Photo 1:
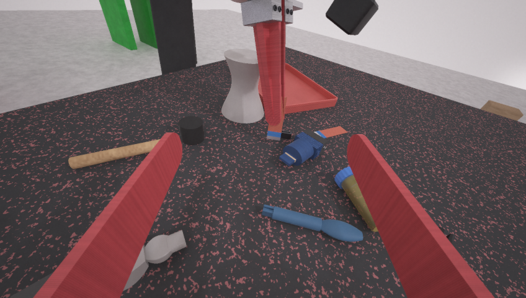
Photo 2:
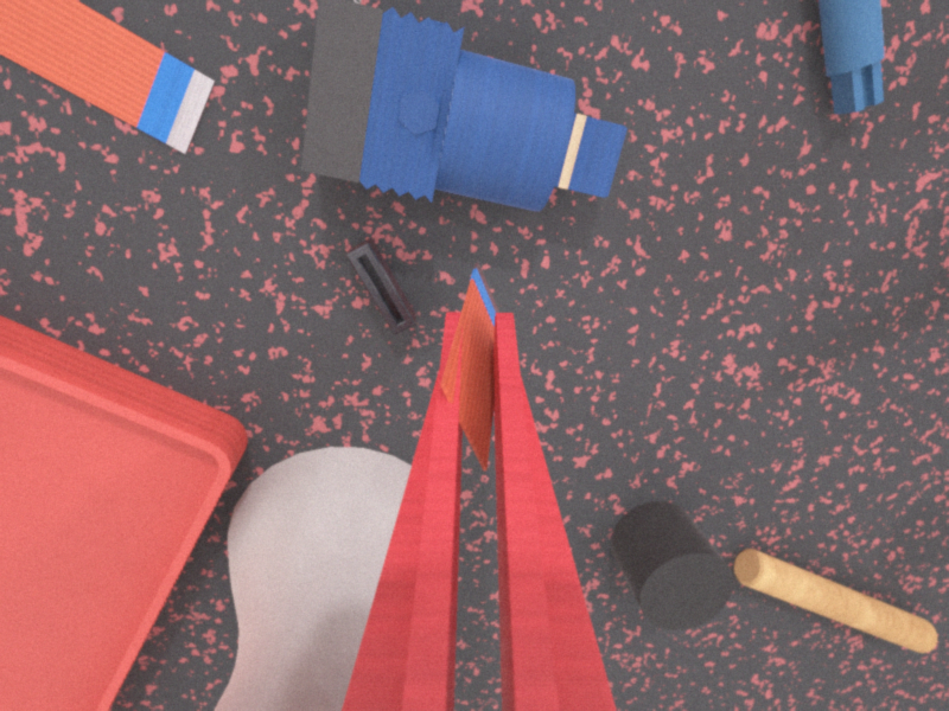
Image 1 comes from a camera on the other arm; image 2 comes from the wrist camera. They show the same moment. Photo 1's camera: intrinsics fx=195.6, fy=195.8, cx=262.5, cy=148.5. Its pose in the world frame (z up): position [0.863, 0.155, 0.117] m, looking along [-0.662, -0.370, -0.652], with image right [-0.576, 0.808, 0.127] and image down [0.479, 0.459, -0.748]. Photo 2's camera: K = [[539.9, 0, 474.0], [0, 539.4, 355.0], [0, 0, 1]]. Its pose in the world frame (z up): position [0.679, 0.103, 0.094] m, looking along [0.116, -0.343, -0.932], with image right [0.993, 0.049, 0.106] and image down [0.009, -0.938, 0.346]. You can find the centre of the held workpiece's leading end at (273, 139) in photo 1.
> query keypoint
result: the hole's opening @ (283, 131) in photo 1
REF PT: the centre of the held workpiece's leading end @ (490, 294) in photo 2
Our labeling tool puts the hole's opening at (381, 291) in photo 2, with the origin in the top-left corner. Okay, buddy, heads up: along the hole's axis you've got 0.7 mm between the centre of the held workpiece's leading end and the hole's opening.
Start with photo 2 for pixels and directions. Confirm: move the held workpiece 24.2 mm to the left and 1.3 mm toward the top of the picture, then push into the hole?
No. Swing the held workpiece's tail end 12° to the right and 8° toward the top of the picture, pivoting on its tip. Turn it 4° anticlockwise, as seen from its tail end. Then make that move, and slide it straight in.

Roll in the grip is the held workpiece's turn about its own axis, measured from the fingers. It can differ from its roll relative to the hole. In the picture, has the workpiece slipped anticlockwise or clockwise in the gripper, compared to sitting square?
anticlockwise

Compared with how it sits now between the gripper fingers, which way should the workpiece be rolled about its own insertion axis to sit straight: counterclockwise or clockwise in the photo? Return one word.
clockwise

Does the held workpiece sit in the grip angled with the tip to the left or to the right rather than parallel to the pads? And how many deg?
right, 5°
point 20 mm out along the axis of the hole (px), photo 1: (286, 118)
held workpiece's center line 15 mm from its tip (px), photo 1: (275, 127)
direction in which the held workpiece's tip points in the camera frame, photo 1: [-0.11, 0.89, 0.45]
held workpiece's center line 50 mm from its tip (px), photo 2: (465, 425)
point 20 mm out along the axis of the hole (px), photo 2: (376, 316)
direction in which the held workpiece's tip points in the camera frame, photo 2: [0.10, -0.48, 0.87]
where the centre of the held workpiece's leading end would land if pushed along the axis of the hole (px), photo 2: (489, 293)
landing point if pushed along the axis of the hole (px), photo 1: (273, 139)
